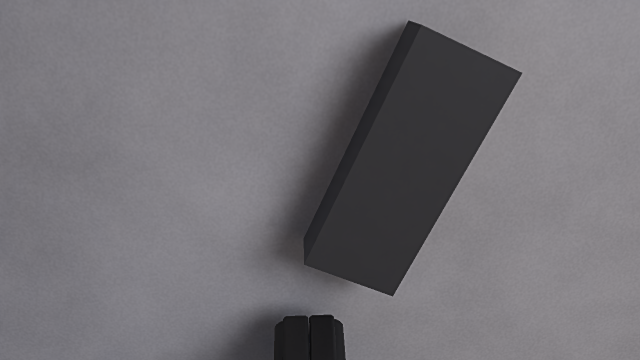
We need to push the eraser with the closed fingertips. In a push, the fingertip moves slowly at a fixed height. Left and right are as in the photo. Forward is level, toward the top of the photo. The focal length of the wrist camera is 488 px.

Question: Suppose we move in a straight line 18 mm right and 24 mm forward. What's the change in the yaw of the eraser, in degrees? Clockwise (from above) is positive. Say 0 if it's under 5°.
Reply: -11
